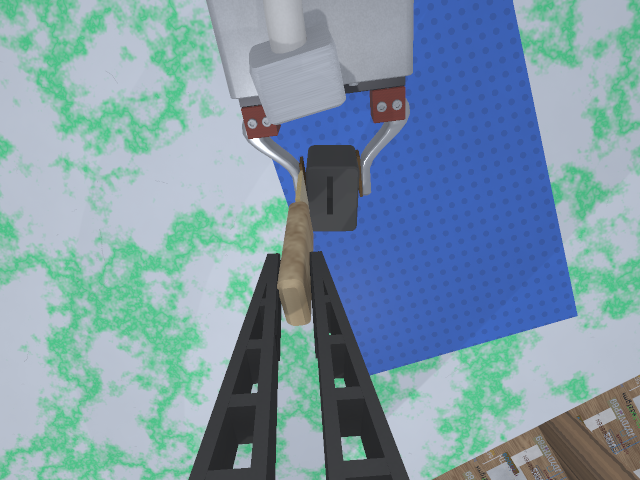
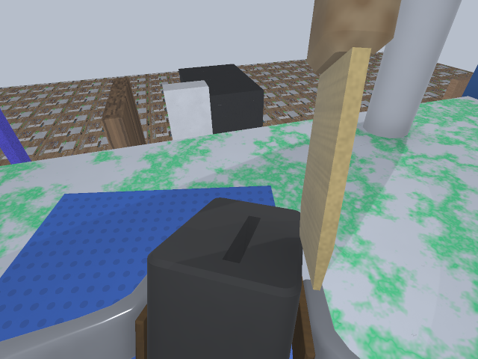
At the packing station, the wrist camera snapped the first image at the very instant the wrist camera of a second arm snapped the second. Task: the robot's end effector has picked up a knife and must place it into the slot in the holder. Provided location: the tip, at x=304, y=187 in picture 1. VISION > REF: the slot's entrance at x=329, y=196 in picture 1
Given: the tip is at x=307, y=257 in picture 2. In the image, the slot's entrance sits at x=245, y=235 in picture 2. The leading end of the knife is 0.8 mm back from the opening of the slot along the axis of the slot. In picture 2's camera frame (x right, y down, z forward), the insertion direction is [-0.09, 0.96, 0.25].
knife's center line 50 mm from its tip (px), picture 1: x=300, y=236
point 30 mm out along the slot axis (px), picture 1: x=330, y=223
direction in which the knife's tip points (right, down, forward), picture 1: [0.00, -0.57, 0.82]
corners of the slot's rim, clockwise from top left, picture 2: x=248, y=215, x=261, y=217, x=239, y=263, x=222, y=259
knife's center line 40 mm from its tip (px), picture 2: x=343, y=38
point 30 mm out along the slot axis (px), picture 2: x=258, y=102
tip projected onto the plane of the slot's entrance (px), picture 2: x=307, y=260
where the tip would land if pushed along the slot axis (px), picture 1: x=304, y=186

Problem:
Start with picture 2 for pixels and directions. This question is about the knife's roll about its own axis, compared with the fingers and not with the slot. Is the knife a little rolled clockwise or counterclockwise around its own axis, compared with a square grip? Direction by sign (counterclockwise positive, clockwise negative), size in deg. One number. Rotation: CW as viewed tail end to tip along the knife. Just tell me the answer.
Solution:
8

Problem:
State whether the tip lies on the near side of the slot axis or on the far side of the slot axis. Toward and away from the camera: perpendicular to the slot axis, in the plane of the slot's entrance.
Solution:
near side

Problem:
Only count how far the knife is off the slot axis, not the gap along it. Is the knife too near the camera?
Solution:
Yes

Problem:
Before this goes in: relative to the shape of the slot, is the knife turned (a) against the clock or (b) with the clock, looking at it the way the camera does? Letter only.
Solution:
a

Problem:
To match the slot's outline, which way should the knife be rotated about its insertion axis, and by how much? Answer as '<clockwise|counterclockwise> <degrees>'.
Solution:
clockwise 8

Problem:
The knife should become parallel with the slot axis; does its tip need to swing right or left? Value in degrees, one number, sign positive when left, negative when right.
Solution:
0

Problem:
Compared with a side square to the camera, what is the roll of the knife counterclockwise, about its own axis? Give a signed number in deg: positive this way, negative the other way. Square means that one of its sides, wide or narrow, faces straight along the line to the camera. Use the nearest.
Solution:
12

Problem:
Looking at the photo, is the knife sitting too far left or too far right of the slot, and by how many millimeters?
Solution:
Too far right, 13.9 mm

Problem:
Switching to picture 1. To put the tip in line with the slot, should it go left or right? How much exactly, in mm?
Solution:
right, 14.6 mm

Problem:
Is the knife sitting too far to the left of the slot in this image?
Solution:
Yes
